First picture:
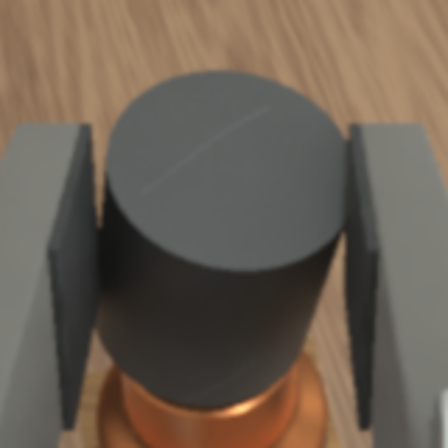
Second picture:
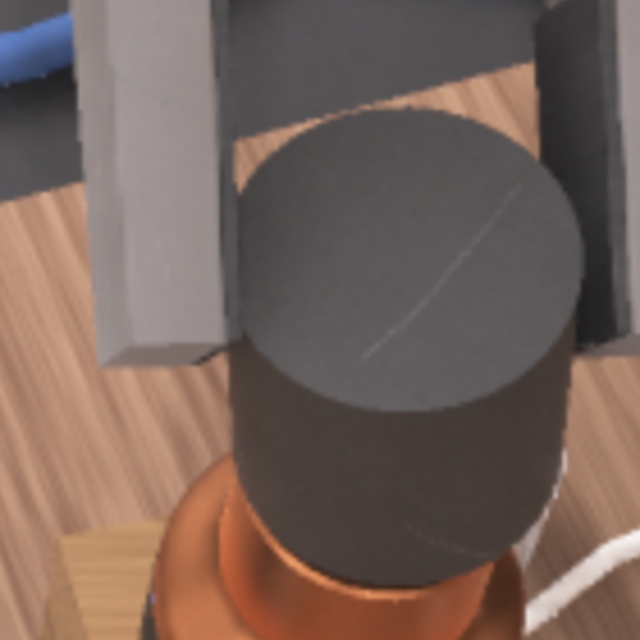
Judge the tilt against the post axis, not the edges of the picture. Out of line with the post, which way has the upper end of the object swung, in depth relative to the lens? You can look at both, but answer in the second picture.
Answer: Toward the lens
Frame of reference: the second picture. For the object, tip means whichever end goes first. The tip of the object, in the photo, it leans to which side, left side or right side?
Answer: right
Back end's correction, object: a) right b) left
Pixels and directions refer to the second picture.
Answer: a
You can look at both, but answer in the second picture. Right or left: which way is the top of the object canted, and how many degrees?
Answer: Left, 8 degrees
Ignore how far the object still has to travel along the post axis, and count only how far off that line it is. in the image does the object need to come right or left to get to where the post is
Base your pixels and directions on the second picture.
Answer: left
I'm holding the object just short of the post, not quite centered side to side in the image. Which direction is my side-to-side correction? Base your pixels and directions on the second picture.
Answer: Leftward.
